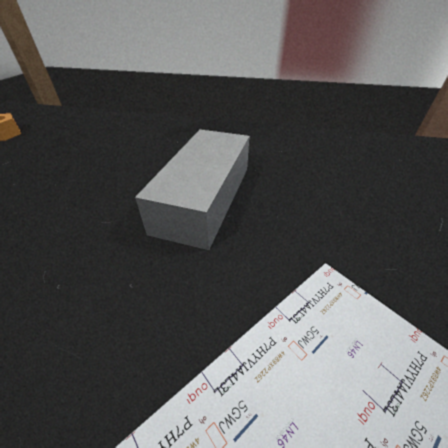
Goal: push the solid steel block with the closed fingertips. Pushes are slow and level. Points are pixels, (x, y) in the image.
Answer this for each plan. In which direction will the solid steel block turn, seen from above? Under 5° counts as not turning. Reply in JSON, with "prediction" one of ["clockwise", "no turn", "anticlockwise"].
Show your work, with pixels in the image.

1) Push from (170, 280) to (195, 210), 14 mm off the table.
Center of mass: (203, 180)
Looking along the push, its line passes 1 mm right of the center of mass.
That leaves almost no lever to turn it.
Answer: {"prediction": "no turn"}
